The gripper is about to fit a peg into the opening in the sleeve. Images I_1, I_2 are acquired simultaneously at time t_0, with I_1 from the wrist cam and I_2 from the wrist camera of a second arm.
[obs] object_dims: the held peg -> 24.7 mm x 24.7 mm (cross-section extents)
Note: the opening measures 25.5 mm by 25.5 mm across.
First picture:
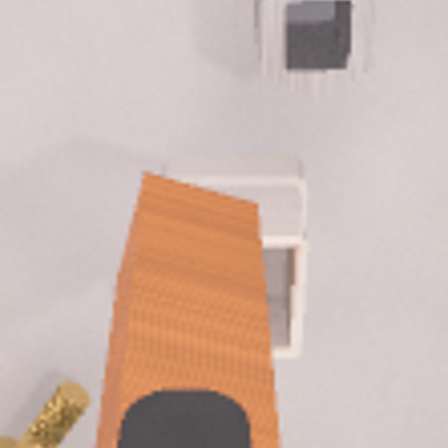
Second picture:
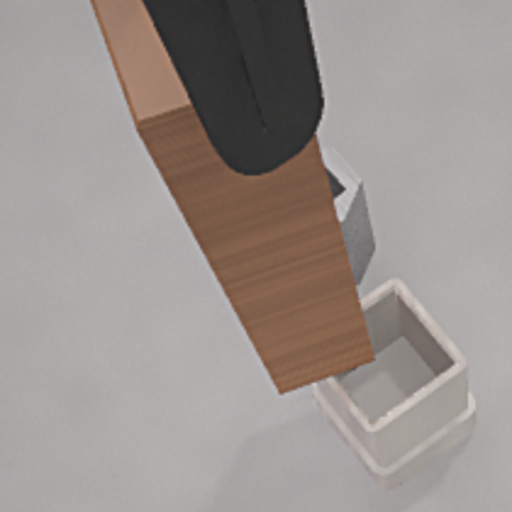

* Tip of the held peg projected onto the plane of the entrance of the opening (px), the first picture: (186, 239)
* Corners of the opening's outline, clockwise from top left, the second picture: (311, 345), (394, 288), (455, 362), (372, 421)
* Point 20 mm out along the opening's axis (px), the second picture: (374, 314)
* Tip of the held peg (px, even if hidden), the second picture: (311, 336)
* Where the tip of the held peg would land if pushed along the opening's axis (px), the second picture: (312, 336)
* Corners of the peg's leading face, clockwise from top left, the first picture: (147, 174), (253, 204), (221, 299), (121, 273)
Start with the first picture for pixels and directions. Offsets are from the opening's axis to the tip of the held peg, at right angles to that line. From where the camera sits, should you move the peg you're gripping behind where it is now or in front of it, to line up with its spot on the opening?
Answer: Behind
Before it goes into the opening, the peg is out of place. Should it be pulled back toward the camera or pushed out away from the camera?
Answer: Pushed out
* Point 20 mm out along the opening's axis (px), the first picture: (238, 346)
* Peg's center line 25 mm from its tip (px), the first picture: (184, 296)
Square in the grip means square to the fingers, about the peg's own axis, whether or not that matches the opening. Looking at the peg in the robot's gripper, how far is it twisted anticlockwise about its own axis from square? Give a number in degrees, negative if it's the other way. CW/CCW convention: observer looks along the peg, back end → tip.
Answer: -16
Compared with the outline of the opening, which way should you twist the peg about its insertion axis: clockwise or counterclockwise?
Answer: Twist it counterclockwise.
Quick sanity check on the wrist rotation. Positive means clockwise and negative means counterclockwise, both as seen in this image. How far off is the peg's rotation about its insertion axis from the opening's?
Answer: 16°
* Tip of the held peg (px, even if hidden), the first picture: (186, 239)
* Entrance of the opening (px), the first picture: (236, 300)
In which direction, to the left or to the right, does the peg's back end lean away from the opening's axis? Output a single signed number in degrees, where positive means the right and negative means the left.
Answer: 0
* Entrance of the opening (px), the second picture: (383, 353)
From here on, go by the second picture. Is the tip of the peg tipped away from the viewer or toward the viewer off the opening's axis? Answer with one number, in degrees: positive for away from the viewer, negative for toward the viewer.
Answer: 0
